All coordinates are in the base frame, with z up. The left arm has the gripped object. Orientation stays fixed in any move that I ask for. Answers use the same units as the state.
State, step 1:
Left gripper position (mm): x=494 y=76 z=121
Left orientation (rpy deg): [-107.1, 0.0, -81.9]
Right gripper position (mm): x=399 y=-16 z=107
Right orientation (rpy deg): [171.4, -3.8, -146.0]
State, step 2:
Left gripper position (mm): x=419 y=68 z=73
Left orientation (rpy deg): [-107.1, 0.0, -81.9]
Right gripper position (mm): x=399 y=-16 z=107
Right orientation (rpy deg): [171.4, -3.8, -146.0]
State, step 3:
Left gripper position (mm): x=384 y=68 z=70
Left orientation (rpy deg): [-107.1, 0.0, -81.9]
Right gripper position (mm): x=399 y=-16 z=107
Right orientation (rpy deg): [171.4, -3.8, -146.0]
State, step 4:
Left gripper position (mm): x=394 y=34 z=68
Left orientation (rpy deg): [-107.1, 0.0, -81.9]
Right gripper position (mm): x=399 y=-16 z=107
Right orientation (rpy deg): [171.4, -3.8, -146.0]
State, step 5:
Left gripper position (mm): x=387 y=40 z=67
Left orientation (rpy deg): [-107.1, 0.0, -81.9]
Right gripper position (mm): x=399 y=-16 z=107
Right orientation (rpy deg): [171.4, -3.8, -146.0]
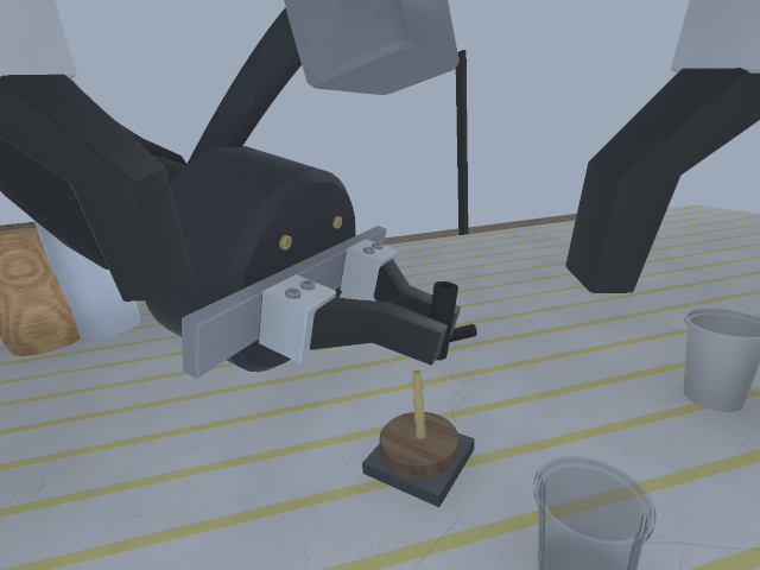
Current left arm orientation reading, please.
[-107.1, 0.0, -81.9]

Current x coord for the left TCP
387

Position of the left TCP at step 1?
x=494 y=76 z=121

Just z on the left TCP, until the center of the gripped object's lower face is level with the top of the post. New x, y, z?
x=387 y=40 z=58
